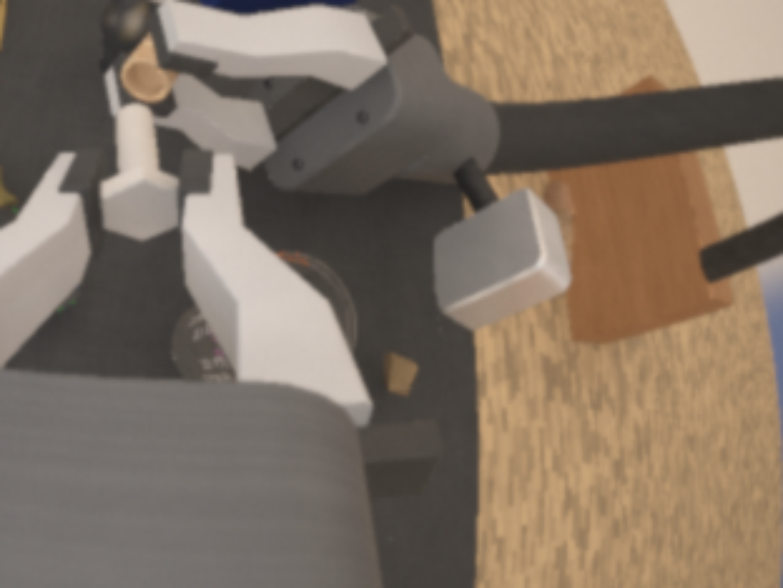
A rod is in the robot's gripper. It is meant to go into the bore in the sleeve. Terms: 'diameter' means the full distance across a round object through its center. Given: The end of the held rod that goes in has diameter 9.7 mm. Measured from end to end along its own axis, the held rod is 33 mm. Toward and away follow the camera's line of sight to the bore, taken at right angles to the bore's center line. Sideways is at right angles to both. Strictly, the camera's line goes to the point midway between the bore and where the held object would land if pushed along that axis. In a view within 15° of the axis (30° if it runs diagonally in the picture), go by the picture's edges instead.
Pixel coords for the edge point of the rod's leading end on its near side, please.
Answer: (141, 105)
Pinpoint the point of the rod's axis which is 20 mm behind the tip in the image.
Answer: (139, 171)
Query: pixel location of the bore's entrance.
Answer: (144, 81)
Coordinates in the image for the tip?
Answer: (134, 118)
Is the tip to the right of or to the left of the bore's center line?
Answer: Right
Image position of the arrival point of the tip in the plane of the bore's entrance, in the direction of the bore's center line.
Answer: (156, 85)
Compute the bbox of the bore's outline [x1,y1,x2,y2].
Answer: [125, 63, 163, 98]
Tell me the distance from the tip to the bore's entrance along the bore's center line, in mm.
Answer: 16.5
